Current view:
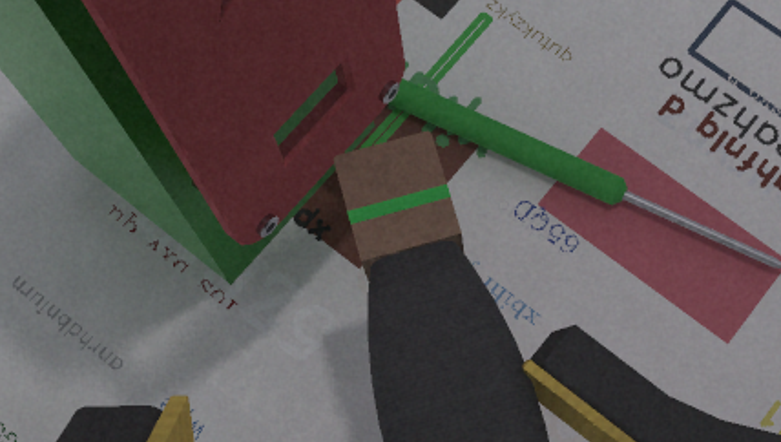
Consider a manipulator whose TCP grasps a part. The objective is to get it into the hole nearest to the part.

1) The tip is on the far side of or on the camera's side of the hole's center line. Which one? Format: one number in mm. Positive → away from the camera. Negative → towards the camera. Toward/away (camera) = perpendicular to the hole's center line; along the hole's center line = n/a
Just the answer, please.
-5.1
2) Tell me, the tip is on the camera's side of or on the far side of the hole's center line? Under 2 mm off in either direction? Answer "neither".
camera's side
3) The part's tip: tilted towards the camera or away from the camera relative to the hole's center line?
away
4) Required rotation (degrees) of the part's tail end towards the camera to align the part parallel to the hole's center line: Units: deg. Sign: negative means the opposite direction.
-12
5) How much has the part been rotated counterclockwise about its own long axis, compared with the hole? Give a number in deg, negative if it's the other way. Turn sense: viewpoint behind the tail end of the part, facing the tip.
0
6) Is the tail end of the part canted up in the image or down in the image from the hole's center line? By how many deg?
down, 33 degrees
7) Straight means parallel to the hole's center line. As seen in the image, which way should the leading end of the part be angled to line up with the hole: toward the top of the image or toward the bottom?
bottom
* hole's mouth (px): [315, 112]
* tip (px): [384, 156]
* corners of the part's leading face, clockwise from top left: [334, 155], [427, 130], [431, 156], [343, 180]
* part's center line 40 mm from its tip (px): [458, 410]
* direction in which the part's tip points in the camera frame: [-0.29, -0.90, 0.32]
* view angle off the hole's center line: 68 degrees
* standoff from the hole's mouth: 14.7 mm
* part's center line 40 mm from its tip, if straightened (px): [599, 318]
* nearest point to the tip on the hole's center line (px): [388, 168]
